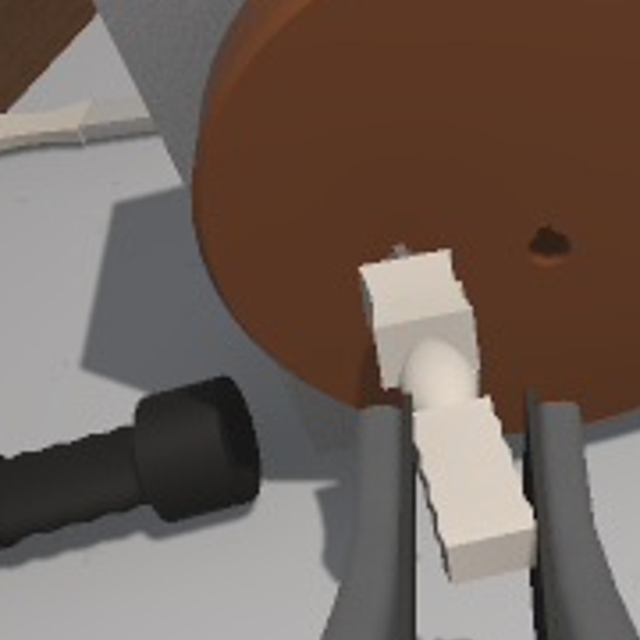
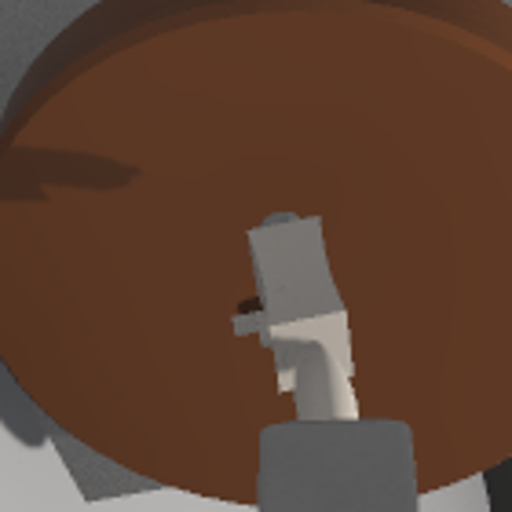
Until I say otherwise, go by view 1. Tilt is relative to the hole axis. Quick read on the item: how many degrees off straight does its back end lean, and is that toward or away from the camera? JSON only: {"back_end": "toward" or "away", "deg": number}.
{"back_end": "toward", "deg": 11}

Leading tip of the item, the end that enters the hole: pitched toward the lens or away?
Away

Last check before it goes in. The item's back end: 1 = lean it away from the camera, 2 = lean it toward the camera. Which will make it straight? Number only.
1

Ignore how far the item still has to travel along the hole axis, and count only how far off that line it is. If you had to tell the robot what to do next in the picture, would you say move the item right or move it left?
I'd say move it right.

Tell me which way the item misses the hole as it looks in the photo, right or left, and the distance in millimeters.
Left, 21 millimeters

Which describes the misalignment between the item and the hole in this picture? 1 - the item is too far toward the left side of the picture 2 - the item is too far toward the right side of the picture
1

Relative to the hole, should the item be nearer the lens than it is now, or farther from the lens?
Farther

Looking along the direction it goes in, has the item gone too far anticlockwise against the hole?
No

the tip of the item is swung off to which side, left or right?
left
